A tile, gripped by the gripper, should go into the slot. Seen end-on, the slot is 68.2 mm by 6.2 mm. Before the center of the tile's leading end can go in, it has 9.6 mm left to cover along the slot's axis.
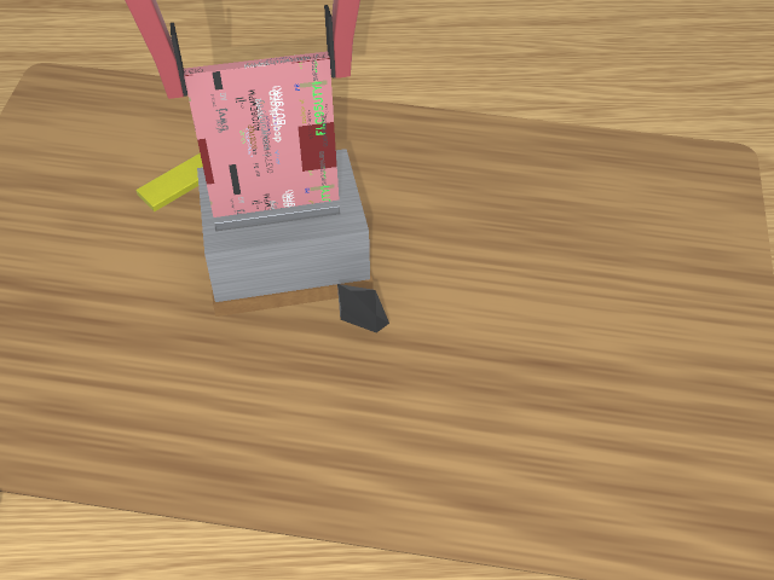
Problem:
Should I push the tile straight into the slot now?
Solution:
Yes. It's lined up and straight, so guide it straight in.
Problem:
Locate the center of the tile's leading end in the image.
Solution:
[276, 205]
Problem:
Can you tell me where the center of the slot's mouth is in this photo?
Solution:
[277, 218]
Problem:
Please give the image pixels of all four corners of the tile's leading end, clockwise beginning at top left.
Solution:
[212, 210], [337, 193], [339, 200], [213, 217]
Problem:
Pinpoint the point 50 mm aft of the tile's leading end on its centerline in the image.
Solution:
[266, 130]
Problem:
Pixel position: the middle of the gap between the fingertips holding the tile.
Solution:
[259, 80]
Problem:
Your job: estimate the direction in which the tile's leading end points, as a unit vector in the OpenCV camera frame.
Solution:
[0.01, 0.68, 0.73]
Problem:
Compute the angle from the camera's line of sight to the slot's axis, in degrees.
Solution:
48°
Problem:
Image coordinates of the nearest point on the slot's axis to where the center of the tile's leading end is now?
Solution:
[276, 205]
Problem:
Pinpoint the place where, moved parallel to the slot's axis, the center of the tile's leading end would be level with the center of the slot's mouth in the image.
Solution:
[277, 218]
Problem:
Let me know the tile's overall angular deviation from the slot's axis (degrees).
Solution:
0°
